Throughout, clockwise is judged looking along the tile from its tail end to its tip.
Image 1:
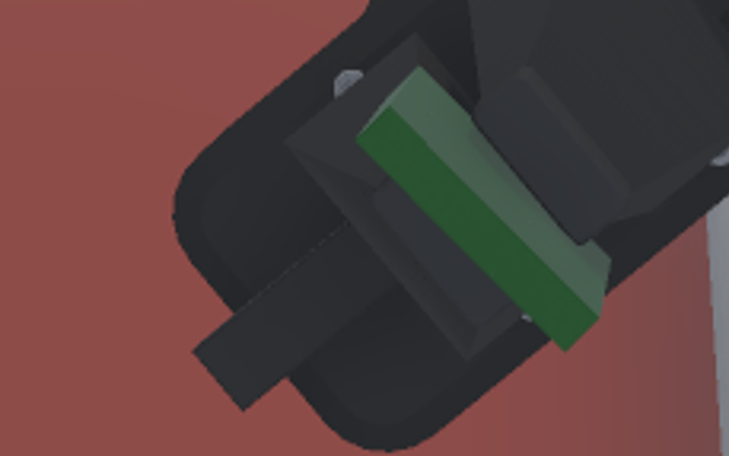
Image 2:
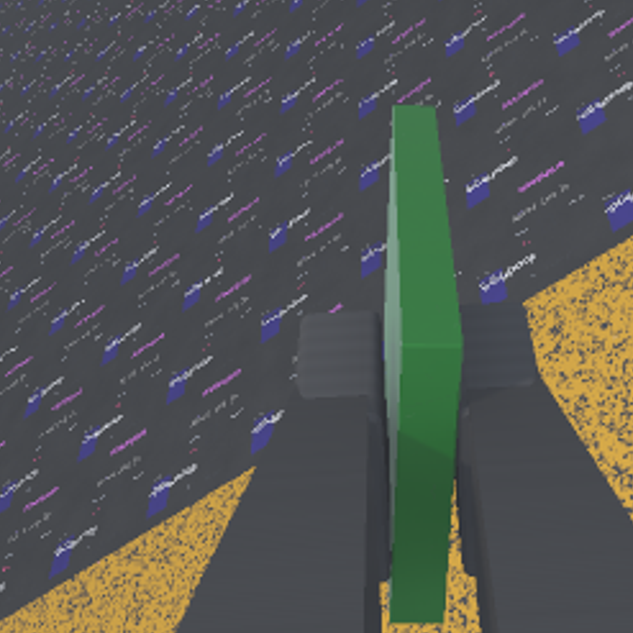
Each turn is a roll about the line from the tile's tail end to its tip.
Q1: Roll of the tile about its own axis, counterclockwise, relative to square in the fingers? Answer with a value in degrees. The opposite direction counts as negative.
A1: -5
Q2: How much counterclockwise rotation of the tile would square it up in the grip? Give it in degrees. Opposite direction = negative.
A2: 5
